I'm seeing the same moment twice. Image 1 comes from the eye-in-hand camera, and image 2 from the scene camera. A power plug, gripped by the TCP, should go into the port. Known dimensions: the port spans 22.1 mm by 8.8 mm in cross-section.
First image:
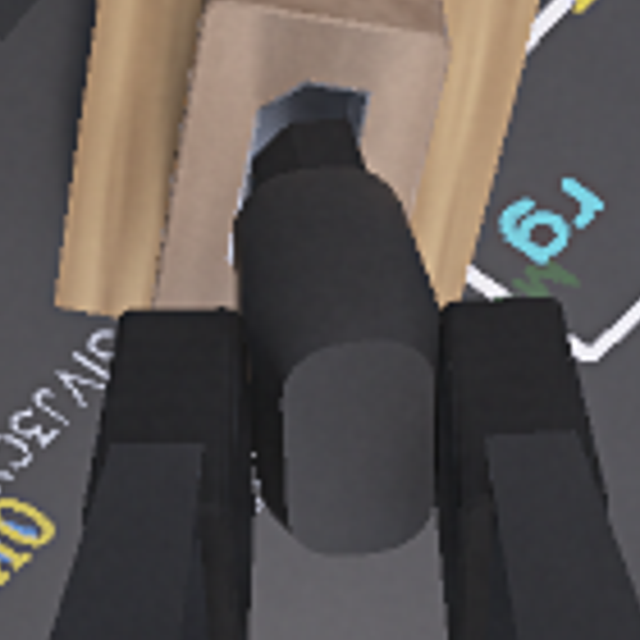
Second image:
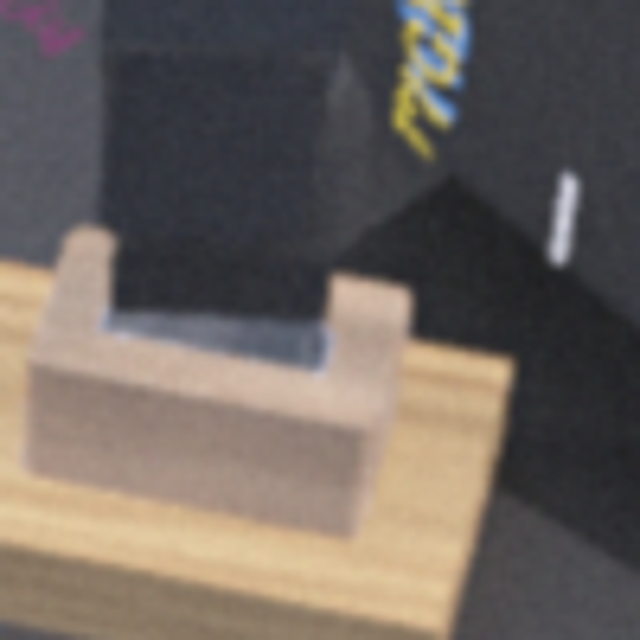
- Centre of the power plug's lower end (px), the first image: [302, 230]
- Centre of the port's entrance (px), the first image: [294, 194]
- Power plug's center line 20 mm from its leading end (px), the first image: [336, 361]
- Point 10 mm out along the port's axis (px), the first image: [293, 253]
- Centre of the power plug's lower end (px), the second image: [217, 288]
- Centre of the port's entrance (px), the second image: [220, 323]
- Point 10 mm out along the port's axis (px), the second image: [228, 246]
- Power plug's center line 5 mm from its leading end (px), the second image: [221, 254]
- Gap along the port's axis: 5 mm
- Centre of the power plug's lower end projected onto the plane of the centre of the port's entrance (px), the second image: [213, 327]
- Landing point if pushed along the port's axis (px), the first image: [303, 200]

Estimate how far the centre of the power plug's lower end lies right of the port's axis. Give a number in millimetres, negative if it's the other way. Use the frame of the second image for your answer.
-1

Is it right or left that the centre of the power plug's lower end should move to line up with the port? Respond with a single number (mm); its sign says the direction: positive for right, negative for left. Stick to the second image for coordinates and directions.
1

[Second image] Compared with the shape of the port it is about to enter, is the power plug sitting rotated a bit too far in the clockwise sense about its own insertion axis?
No

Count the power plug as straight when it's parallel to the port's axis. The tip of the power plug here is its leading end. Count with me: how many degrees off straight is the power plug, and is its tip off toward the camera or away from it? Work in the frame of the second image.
8 degrees, away from the camera.

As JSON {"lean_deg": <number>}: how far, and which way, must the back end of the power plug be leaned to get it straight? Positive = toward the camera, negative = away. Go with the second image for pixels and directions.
{"lean_deg": -8}

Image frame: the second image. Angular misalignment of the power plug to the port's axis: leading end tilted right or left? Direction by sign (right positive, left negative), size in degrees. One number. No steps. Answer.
-1

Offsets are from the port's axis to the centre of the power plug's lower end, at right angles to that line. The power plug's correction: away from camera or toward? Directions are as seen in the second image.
Away from the camera.
